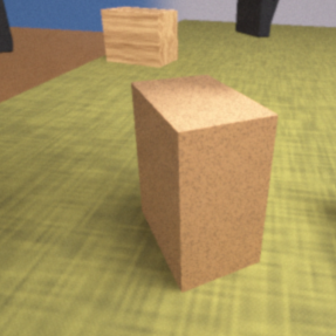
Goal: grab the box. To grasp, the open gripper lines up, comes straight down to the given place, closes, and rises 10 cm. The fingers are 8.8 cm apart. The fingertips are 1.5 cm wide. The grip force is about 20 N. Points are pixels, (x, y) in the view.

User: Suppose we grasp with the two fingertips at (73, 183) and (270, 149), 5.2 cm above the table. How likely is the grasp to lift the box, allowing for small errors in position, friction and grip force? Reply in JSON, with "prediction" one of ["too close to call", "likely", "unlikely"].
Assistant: {"prediction": "likely"}
